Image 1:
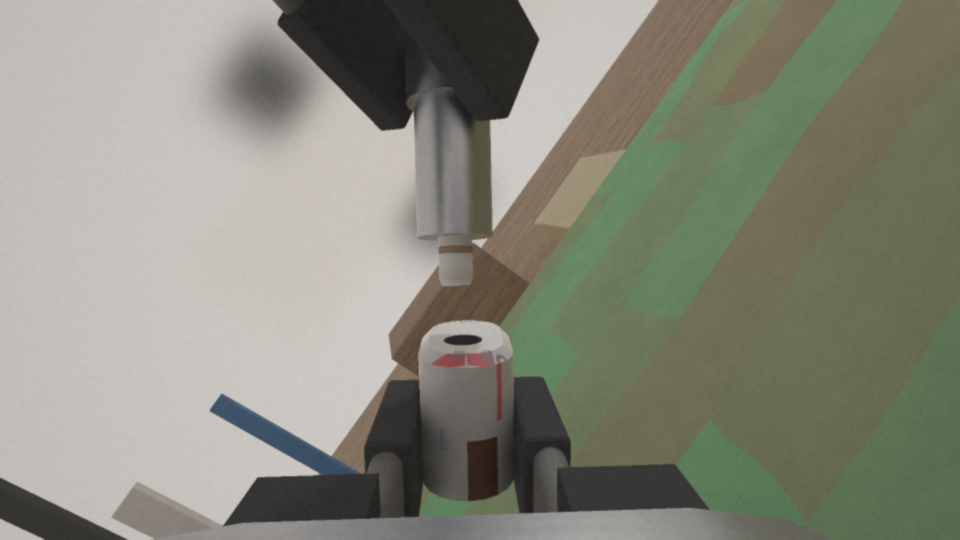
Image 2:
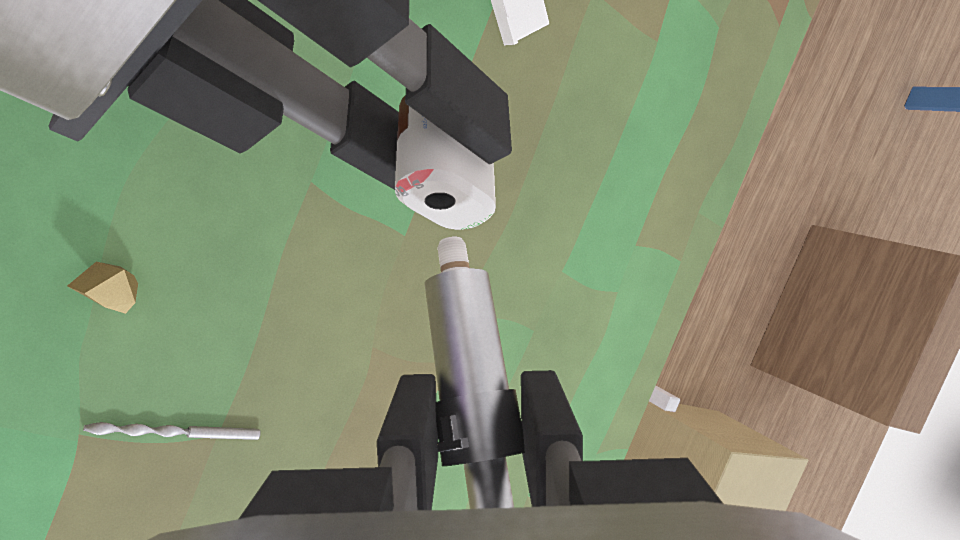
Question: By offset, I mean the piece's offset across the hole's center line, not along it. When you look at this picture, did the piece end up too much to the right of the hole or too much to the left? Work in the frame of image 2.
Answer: right
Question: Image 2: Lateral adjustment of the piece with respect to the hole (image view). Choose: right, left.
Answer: Left
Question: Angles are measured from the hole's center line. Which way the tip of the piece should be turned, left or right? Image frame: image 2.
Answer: It should be turned to the right.
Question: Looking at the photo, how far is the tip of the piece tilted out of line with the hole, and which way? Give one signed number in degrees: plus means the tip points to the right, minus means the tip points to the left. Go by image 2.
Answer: -8°
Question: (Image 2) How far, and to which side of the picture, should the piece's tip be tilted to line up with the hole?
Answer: 8° to the right
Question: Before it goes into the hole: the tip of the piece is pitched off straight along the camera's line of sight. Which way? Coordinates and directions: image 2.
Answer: Toward the lens
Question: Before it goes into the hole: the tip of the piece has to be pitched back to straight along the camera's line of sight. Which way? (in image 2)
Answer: Away from the lens
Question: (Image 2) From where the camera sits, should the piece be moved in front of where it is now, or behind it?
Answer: in front
